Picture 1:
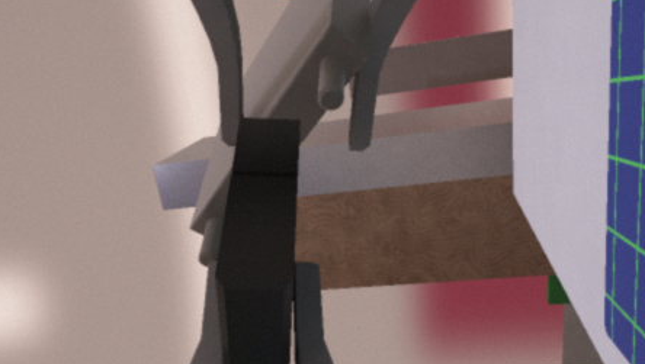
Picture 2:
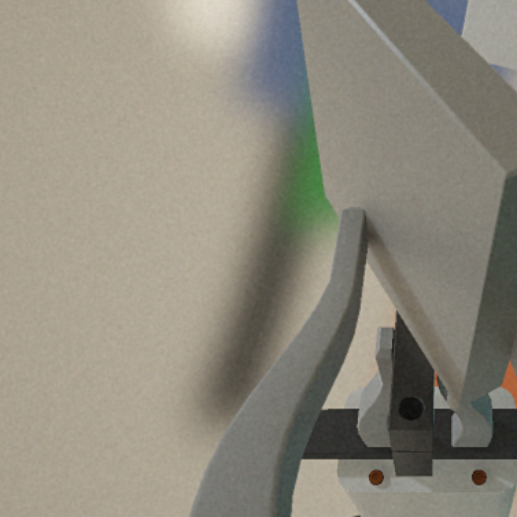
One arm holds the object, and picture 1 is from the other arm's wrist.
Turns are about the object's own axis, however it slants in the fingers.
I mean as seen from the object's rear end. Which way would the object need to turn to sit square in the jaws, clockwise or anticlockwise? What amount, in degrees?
31° clockwise

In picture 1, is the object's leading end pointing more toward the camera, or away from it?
toward

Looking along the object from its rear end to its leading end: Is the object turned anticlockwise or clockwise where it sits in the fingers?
anticlockwise

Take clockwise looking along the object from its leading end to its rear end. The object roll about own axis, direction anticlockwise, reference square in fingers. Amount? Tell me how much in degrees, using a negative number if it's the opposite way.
-31
